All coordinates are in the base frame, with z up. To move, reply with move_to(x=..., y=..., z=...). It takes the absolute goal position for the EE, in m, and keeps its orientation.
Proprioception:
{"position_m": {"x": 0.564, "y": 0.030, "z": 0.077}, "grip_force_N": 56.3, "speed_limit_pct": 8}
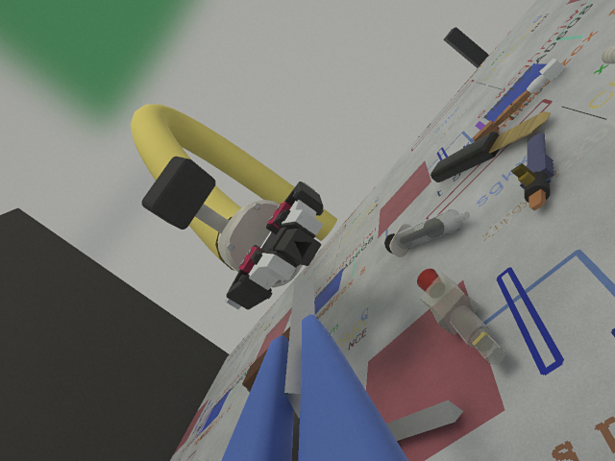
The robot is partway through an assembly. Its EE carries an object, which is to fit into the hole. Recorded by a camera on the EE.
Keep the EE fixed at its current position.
move_to(x=0.564, y=0.030, z=0.077)
